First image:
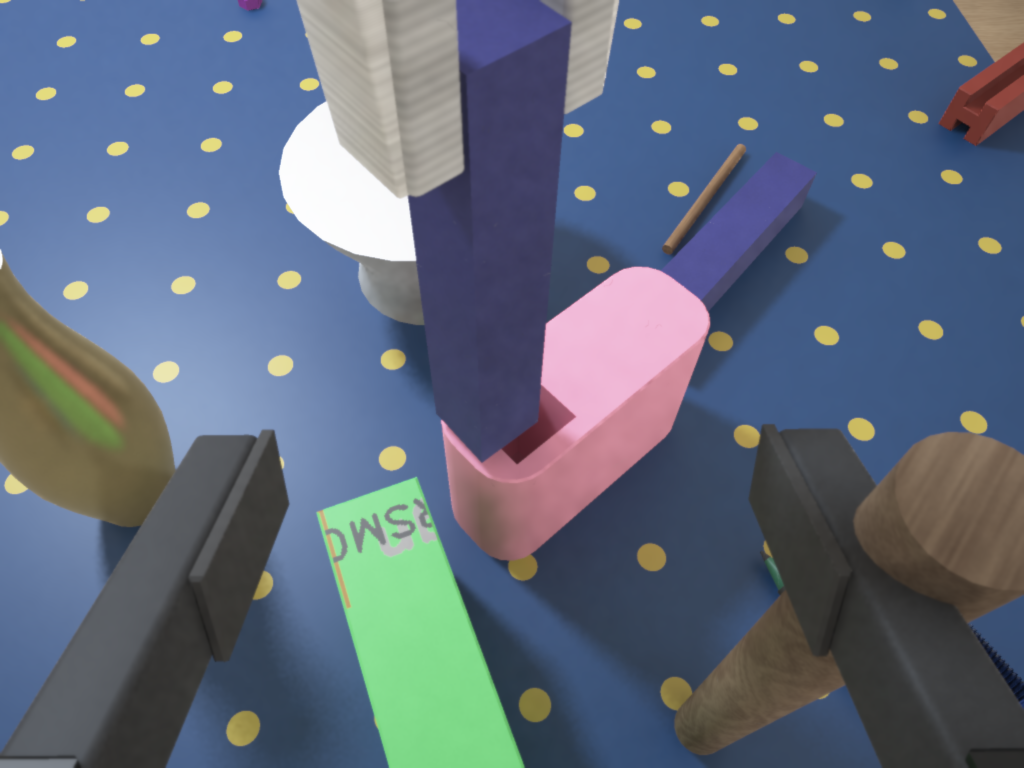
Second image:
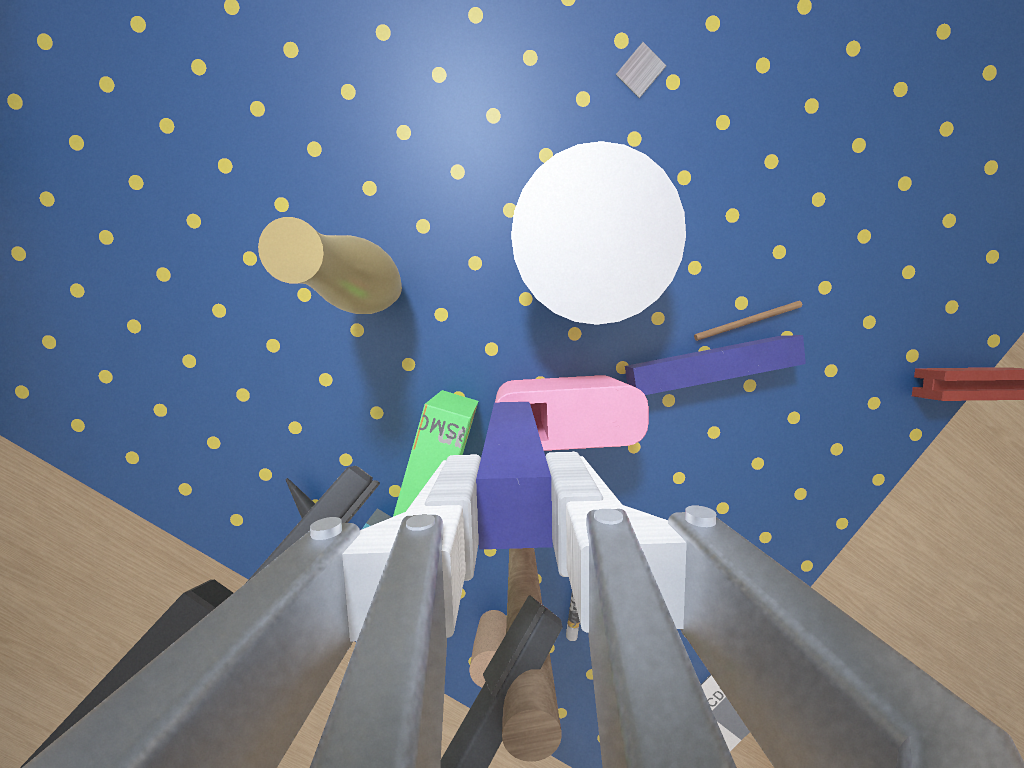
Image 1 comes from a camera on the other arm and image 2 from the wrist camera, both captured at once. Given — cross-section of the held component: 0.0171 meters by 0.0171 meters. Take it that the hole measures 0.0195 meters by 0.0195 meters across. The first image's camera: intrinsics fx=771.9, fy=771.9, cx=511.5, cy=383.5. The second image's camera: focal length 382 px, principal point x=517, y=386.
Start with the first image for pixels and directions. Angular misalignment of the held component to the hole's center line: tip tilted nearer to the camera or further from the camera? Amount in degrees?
0°
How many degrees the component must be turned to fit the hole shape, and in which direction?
2° counterclockwise
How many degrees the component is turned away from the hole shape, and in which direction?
2° clockwise
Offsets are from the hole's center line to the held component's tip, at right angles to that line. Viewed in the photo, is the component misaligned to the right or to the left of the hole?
Left
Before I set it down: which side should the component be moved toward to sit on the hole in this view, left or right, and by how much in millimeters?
Right, 7.8 millimeters
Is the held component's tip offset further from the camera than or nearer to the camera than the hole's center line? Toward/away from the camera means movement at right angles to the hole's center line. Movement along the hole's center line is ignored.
nearer
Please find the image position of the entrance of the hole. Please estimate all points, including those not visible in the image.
x=519, y=413
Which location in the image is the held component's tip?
x=486, y=417
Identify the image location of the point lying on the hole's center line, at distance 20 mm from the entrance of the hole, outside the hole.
x=521, y=367
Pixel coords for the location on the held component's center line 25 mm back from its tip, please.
x=485, y=357
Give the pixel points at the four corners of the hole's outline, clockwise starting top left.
x=462, y=410, x=522, y=366, x=576, y=416, x=517, y=464
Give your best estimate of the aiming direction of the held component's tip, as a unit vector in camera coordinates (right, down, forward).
[-0.01, 0.54, 0.84]
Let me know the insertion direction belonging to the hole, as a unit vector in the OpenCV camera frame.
[-0.01, 0.54, 0.84]
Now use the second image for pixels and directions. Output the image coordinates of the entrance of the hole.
x=528, y=422
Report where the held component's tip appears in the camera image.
x=512, y=419
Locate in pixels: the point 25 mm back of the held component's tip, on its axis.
x=512, y=431
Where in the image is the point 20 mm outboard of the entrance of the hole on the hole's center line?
x=530, y=432
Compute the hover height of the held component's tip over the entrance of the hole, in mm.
3.1
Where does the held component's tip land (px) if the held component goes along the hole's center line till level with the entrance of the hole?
x=512, y=417
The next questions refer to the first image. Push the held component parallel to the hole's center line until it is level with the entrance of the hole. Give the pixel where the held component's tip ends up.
x=487, y=424
